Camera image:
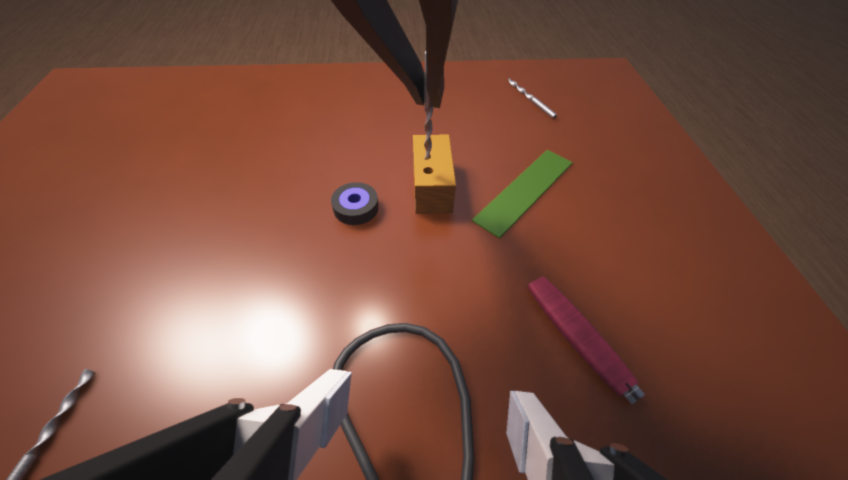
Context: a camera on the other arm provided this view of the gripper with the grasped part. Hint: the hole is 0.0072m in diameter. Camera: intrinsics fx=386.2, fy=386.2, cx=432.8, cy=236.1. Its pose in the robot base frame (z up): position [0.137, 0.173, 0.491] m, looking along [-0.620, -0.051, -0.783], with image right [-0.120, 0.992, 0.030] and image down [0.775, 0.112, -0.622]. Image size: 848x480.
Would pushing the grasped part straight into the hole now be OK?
No. Move the grasped part 2.3 mm farther from the camera. Then slide it straight in.
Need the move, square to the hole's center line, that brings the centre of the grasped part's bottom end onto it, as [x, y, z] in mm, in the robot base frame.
[-2.3, 0.4, 0.0]
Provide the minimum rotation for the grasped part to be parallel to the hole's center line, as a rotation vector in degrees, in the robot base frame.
[0, 0, 0]
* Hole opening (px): (428, 170)
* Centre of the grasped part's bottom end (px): (427, 158)
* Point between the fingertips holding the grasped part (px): (430, 95)
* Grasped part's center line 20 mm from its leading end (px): (428, 132)
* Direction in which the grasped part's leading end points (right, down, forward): [-0.03, 0.62, 0.78]
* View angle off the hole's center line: 48°
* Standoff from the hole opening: 12.4 mm
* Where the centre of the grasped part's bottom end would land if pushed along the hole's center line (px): (427, 172)
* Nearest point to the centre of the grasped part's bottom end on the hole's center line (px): (428, 156)
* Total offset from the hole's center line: 2.3 mm
